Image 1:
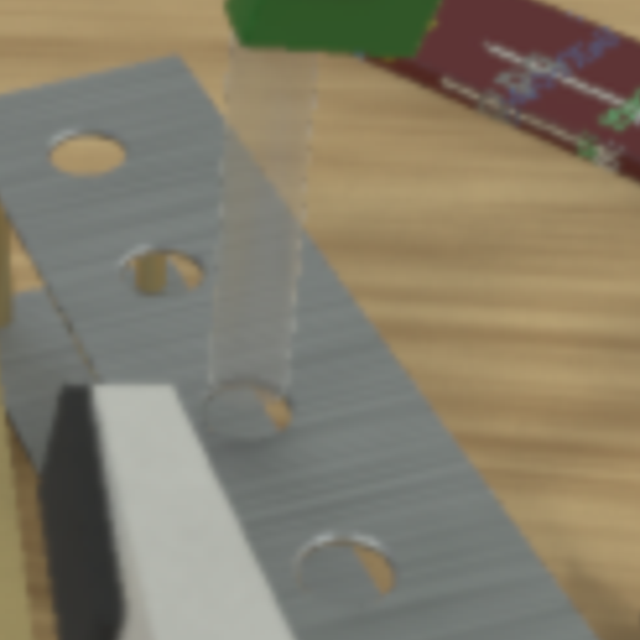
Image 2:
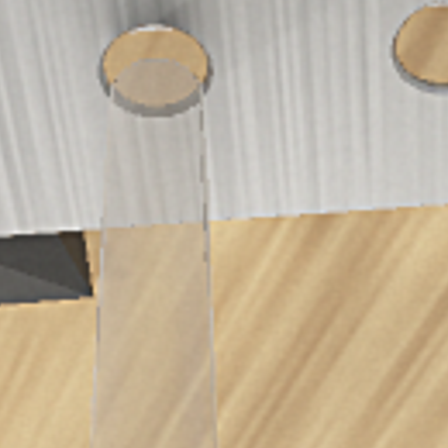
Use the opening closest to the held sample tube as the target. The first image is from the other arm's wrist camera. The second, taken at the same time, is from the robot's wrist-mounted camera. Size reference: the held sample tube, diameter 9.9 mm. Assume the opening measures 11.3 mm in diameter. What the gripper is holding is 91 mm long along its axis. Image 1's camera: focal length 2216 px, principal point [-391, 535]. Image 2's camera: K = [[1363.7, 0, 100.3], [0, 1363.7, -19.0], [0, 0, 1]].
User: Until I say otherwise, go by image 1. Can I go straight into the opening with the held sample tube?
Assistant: Yes. It's lined up and straight, so guide it straight in.
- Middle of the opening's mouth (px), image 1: [246, 407]
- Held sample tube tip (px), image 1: [247, 385]
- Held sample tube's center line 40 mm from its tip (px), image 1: [267, 129]
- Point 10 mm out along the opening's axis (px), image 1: [251, 349]
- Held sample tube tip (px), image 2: [156, 92]
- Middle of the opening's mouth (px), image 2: [155, 72]
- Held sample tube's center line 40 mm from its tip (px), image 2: [154, 389]
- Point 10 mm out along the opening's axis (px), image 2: [154, 130]
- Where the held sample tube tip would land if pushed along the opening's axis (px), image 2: [157, 72]
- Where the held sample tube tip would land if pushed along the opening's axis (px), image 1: [246, 406]

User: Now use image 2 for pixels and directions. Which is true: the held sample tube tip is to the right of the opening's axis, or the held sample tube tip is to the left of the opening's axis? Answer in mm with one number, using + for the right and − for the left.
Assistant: 0
